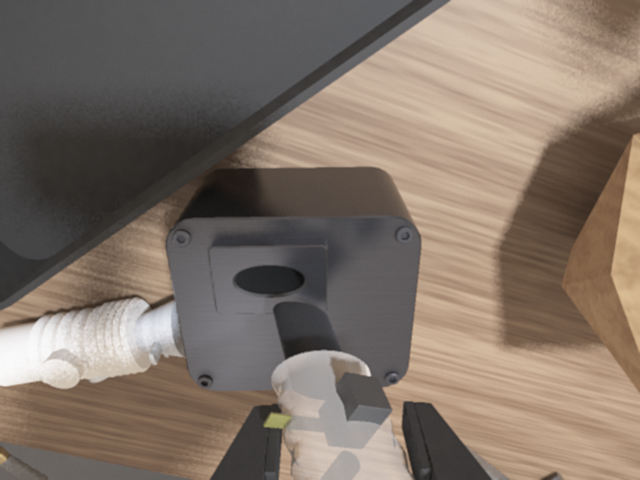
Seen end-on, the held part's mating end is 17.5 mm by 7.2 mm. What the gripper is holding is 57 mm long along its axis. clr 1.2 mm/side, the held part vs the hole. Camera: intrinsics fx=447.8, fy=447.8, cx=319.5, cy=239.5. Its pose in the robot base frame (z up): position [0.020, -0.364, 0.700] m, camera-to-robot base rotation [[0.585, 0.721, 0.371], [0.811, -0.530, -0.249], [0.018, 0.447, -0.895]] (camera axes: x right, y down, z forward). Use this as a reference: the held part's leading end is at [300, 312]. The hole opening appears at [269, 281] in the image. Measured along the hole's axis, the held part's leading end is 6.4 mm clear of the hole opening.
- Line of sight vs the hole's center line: 32°
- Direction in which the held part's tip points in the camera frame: [-0.25, -0.53, 0.81]
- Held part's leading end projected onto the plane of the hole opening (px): [301, 299]
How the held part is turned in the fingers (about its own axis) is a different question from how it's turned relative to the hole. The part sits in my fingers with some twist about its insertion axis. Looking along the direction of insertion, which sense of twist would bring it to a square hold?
Counterclockwise
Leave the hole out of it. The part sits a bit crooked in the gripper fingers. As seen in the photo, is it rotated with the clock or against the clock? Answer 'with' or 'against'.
with
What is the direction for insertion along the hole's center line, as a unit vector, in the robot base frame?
[0.00, 0.00, -1.00]
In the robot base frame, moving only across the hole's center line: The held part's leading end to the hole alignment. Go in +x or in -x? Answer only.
-x
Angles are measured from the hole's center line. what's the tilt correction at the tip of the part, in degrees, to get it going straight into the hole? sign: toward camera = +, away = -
-5°
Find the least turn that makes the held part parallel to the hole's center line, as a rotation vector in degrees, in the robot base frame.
[7, -13, 0]
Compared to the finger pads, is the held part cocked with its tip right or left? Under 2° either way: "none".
Left
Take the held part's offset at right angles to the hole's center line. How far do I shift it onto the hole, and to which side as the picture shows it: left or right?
9 mm to the left
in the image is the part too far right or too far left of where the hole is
too far right
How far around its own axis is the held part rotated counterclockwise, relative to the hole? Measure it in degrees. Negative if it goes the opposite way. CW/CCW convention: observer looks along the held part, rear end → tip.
-28
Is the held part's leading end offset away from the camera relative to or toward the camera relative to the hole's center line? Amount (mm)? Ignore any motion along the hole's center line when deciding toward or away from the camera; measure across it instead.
Away, 5 mm
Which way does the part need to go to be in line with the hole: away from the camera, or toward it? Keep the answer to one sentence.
It needs to go toward the camera.
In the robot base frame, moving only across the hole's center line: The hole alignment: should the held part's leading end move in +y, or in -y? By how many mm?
-y, 4 mm
